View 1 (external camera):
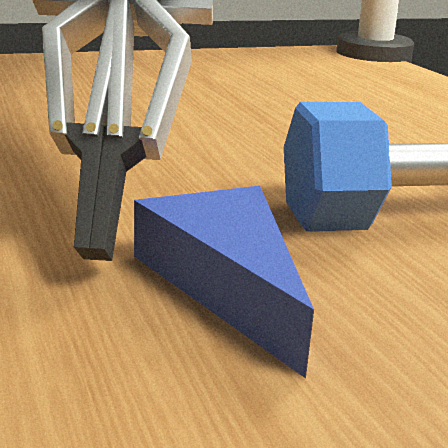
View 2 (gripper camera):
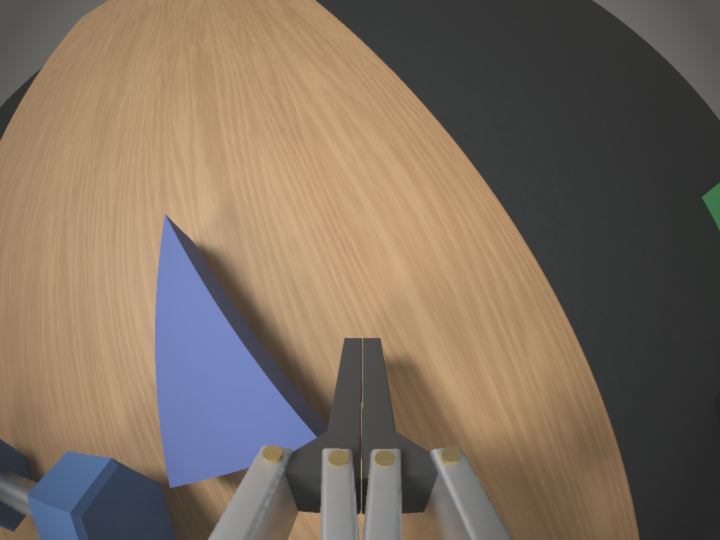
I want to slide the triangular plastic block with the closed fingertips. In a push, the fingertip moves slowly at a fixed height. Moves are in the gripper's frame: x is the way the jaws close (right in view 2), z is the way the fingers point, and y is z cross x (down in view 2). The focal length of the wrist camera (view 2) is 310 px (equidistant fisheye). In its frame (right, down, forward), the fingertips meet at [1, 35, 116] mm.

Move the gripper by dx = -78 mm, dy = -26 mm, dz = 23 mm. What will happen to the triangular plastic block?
It slides, and turns counterclockwise by about 10° (seen from above).

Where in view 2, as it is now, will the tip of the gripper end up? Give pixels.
[193, 274]

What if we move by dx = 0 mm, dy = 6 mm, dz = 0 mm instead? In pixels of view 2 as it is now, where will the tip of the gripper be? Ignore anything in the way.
[362, 373]

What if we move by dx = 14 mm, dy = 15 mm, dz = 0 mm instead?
[397, 389]

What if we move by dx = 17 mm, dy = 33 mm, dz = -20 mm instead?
[403, 452]

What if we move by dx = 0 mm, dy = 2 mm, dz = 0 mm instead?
[362, 366]
